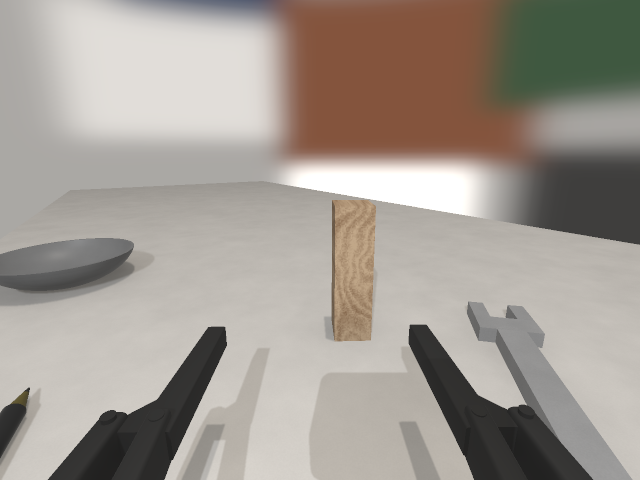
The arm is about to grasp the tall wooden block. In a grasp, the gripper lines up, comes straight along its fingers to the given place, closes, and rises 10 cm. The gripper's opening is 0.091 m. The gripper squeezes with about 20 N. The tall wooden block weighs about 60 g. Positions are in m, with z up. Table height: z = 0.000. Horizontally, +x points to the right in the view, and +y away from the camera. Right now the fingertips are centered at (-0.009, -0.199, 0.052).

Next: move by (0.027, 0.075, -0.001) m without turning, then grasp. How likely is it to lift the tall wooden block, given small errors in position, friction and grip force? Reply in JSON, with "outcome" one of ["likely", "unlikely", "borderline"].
{"outcome": "unlikely"}

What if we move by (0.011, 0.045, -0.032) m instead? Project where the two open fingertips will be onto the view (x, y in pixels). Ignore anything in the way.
(266, 342) and (404, 340)

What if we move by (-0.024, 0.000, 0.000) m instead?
(178, 336) and (361, 334)
